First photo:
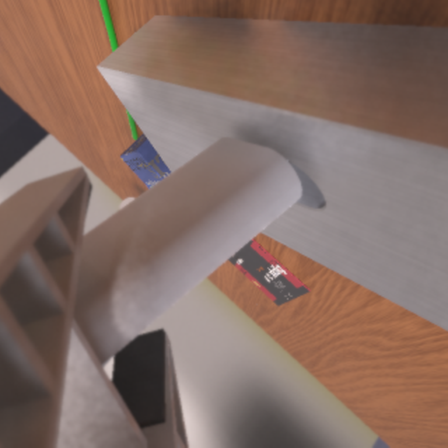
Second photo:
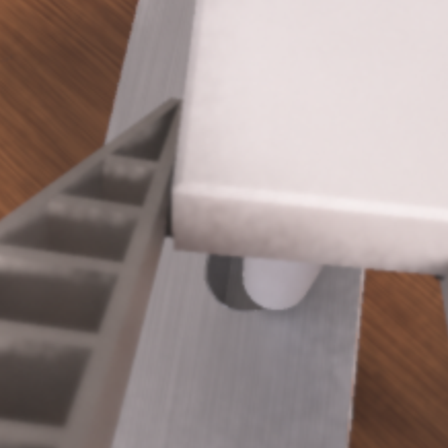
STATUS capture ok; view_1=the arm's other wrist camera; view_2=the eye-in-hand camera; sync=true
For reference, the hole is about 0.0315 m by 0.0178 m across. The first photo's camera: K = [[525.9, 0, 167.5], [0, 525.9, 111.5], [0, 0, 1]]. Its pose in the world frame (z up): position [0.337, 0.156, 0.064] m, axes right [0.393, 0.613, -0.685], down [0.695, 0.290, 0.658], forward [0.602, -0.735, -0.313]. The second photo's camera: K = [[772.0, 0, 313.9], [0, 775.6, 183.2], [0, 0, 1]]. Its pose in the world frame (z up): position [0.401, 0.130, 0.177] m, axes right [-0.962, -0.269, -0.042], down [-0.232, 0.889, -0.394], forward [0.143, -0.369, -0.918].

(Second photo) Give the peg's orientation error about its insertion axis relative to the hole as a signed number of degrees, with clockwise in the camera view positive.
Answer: -4°

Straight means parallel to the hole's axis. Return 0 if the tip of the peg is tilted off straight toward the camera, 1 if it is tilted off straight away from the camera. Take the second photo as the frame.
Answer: 1

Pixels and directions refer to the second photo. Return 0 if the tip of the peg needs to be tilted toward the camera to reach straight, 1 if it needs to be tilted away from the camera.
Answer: 0

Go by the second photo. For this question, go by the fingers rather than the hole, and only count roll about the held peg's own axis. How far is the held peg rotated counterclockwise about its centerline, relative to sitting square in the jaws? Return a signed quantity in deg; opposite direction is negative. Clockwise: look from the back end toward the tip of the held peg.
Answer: 4

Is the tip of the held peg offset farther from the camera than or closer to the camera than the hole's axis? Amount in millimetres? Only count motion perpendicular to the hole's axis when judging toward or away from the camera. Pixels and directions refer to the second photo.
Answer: closer, 4 mm

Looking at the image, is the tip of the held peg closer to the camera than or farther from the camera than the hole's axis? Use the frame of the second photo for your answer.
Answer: closer

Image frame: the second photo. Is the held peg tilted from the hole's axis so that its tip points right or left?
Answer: left

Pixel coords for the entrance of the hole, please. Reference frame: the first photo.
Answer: x=271, y=174

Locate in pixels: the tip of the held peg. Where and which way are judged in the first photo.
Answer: x=256, y=167

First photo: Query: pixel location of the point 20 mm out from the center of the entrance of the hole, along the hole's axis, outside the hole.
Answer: x=217, y=234

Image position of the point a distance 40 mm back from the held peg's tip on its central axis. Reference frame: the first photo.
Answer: x=119, y=273

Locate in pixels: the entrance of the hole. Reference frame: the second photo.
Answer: x=251, y=239

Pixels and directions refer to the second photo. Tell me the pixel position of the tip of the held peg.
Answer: x=278, y=244

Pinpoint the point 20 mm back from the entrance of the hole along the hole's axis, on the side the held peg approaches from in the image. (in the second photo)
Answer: x=240, y=206

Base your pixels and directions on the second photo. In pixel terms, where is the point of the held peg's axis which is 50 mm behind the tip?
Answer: x=316, y=148

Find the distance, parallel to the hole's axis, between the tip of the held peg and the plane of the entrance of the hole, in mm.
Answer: 3 mm

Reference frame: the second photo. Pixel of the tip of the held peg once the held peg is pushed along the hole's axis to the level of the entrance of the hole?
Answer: x=280, y=249

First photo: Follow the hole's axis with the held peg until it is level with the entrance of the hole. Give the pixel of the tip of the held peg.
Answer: x=265, y=158
